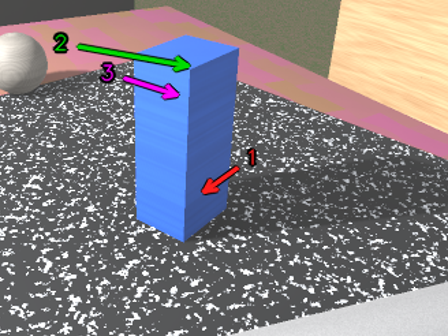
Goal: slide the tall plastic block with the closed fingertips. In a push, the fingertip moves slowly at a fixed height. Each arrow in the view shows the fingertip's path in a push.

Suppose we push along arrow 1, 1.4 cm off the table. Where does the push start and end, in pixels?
From [236, 168] to [204, 191]

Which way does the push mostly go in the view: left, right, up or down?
left

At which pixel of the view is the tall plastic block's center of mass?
[184, 138]

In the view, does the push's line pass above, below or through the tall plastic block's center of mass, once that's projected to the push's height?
Below it

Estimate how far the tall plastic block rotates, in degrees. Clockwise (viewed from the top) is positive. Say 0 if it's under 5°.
32
